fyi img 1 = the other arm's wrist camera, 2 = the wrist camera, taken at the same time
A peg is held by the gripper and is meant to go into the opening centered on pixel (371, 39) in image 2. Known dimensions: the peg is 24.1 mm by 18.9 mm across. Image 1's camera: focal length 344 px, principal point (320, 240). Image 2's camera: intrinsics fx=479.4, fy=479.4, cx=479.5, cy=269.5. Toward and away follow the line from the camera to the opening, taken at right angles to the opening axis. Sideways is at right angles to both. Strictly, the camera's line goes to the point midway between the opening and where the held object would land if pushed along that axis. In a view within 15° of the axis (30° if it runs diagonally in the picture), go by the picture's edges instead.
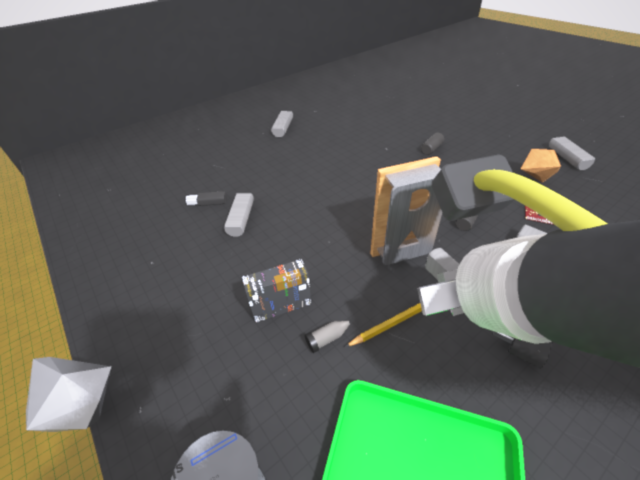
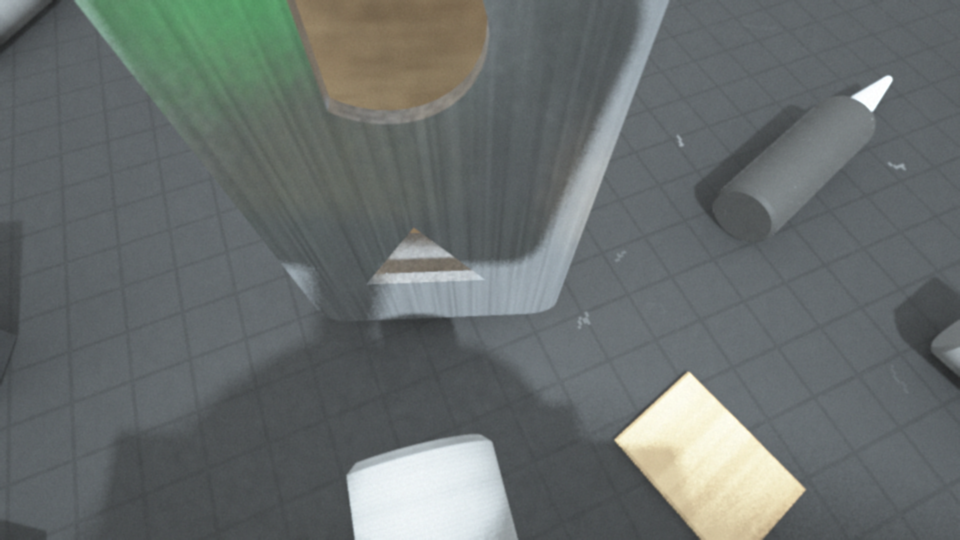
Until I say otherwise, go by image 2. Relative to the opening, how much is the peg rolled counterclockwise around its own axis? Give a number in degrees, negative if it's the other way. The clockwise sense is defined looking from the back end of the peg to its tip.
1
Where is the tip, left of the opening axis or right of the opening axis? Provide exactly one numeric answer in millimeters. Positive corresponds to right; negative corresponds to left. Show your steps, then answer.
Tip at (410, 456), opening at (371, 39)
Gap along the axis ≈ 38.8 mm
Pushed straight in, it lands at (414, 228)
Its miss has a component of 46.6 px right
Scale that way ≈ 7.0 px/mm
Offset = 46.6 / 7.0 = 6.7 mm
Answer: 6.7
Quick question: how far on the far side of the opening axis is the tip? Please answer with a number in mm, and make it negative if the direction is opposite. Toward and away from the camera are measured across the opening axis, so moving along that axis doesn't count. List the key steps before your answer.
Image 2: tip at (410, 456), opening at (371, 39)
Image 1: tip at (431, 257), opening at (417, 200)
Let g be the gap along the axis, d the offset away from image 2's camera, and s the offset to the right in image 2
s ≈ 6.7 mm
In image 2 it looks 53.6 mm out along the axis: 0.62 g + 0.78 d - 0.07 s = 53.6
In image 1 it looks -23.6 mm across the axis (right is positive): -0.73 d + 0.68 s = -23.6
Solving: g = 38.7 mm, d = 38.6 mm
Answer: 38.6
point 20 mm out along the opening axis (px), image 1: (428, 213)
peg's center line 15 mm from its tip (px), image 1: (443, 267)
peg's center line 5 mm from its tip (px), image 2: (417, 493)
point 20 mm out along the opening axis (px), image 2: (359, 189)
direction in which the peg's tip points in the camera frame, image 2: [-0.26, -0.87, 0.42]
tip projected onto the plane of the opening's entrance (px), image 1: (411, 230)
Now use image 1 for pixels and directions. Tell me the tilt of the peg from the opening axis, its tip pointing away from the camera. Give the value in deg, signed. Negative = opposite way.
-8
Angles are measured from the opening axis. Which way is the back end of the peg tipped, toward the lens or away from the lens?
Away from the lens
